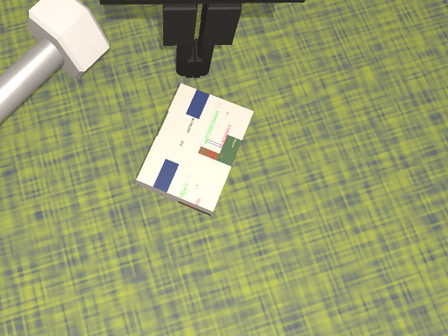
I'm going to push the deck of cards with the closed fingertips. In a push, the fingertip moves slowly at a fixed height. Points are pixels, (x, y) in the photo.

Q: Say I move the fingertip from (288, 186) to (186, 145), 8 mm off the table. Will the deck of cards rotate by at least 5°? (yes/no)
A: no
